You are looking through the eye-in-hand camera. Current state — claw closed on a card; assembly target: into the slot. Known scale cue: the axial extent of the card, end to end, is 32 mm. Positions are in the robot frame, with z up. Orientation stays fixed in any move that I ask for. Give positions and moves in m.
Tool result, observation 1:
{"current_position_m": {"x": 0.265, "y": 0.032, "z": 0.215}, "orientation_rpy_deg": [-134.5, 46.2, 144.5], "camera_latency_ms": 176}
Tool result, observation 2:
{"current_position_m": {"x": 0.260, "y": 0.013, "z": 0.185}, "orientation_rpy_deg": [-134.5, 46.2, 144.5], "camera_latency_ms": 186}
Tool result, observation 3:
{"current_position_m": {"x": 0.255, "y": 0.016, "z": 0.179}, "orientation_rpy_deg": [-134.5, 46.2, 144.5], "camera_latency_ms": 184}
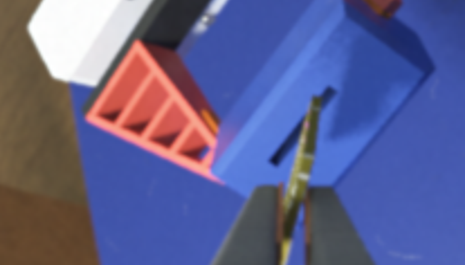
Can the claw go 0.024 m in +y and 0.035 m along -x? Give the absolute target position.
{"x": 0.220, "y": 0.040, "z": 0.179}
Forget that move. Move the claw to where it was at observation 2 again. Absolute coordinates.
{"x": 0.260, "y": 0.013, "z": 0.185}
